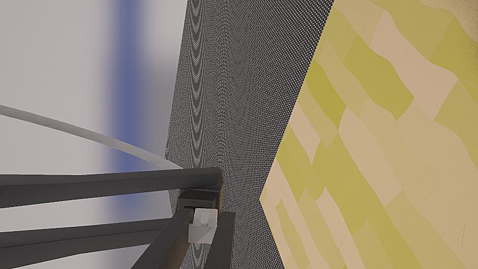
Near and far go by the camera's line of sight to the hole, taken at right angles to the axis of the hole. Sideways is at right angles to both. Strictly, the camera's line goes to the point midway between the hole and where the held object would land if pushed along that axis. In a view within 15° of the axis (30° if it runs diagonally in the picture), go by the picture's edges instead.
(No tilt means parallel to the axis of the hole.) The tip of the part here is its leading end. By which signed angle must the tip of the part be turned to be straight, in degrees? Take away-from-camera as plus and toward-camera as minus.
-3°
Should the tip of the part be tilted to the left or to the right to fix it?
The tip should be tilted to the right.
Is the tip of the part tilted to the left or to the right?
The tip is tilted to the left.
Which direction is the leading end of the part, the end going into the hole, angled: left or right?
left
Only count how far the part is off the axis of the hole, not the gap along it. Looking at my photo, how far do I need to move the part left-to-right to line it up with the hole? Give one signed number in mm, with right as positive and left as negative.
-4.1 mm
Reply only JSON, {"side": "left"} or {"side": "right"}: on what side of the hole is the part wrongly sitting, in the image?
{"side": "right"}
